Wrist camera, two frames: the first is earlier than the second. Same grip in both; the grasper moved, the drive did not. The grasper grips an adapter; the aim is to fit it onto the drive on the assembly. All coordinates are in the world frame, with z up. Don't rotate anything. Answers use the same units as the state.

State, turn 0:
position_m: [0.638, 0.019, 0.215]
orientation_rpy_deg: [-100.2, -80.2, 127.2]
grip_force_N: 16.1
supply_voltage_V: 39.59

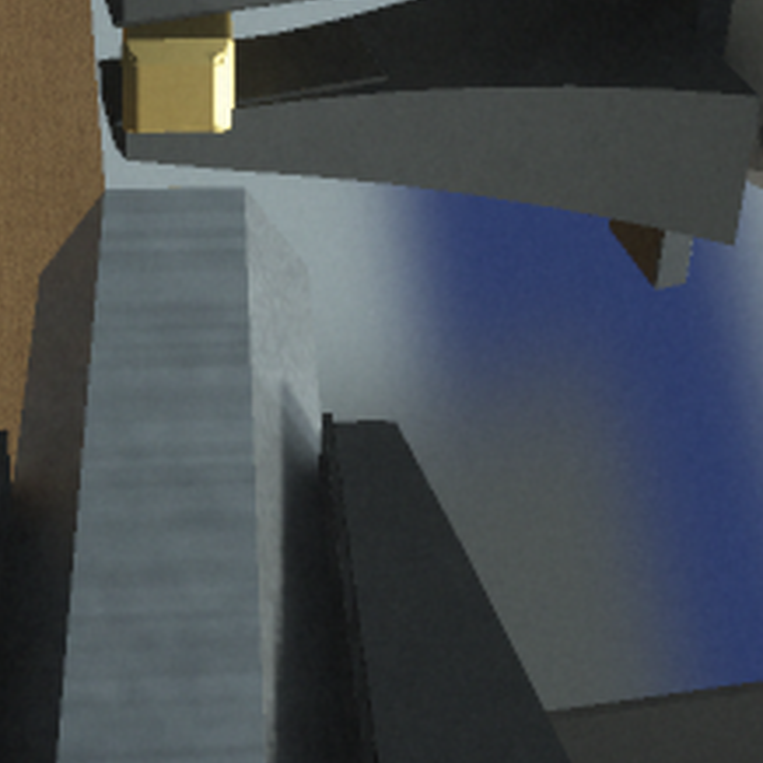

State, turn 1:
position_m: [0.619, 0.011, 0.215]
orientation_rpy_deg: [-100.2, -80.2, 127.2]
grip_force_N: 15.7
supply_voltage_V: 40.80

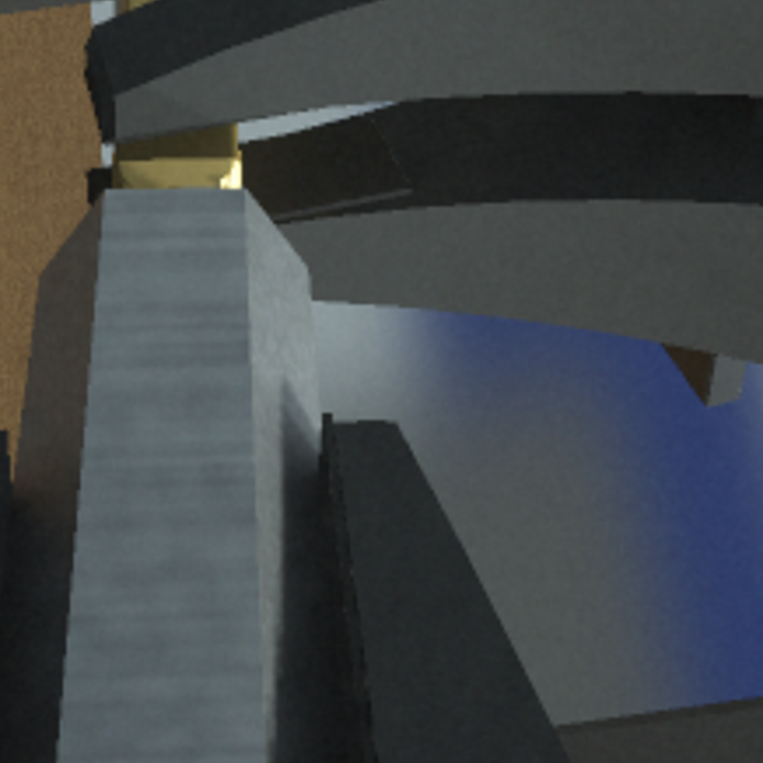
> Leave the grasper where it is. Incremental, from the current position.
[0.000, 0.000, 0.000]
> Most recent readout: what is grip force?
15.7 N
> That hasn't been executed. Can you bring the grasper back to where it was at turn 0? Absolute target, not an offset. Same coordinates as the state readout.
[0.638, 0.019, 0.215]
